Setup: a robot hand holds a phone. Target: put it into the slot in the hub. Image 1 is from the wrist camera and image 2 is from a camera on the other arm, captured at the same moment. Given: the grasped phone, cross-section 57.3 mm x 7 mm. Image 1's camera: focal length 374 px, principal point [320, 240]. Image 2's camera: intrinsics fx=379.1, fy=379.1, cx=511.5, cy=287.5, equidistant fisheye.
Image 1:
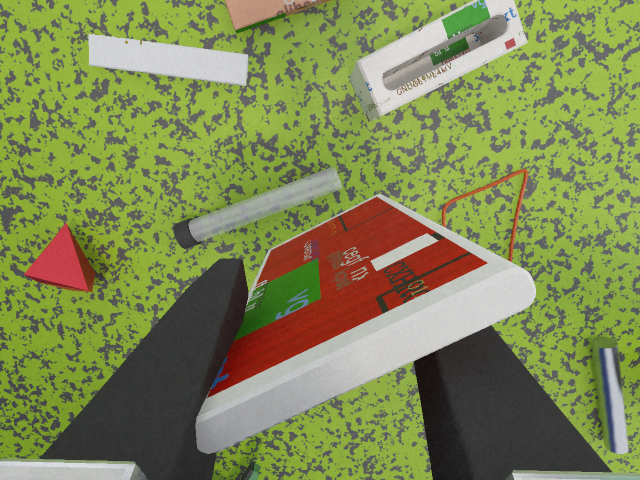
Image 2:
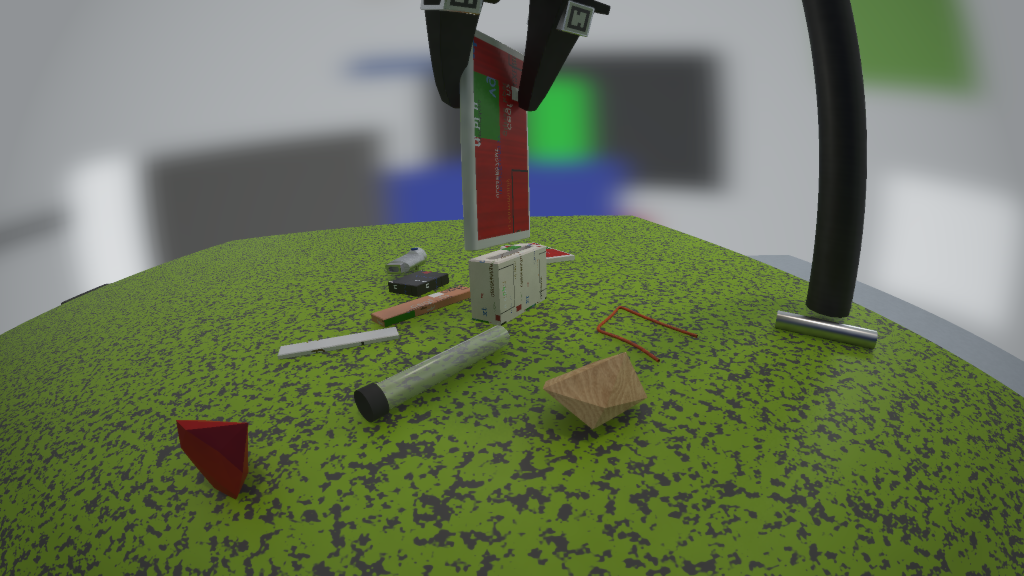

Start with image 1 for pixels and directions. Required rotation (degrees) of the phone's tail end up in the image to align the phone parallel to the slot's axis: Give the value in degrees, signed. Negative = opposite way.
-1

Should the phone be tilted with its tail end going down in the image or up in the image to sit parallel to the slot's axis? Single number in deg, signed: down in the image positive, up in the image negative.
1

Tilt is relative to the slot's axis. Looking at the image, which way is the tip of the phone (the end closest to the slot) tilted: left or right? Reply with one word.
left

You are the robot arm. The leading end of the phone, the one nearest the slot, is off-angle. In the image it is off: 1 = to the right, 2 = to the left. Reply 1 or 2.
2

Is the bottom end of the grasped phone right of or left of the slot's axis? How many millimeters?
53 mm left

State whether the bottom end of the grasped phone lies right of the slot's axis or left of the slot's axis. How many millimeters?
53 mm left

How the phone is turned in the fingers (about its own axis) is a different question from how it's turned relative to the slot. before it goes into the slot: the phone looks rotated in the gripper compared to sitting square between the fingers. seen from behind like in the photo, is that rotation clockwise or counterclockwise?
counterclockwise

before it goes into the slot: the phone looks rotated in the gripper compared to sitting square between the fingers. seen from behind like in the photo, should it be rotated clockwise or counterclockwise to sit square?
clockwise

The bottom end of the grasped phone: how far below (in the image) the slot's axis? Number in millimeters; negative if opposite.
76

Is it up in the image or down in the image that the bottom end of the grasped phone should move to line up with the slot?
up

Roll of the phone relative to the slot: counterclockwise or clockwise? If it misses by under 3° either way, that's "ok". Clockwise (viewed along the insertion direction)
ok
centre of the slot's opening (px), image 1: [444, 52]
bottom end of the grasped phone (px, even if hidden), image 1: [326, 228]
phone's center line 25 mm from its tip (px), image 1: [329, 241]
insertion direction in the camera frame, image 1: [0.00, -0.24, 0.97]
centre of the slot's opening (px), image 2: [511, 251]
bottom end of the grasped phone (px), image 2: [500, 243]
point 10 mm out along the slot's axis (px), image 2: [511, 239]
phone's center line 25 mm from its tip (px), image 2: [499, 196]
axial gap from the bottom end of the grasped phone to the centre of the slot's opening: 23 mm
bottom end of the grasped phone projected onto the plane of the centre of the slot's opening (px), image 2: [502, 284]
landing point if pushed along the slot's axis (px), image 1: [325, 219]
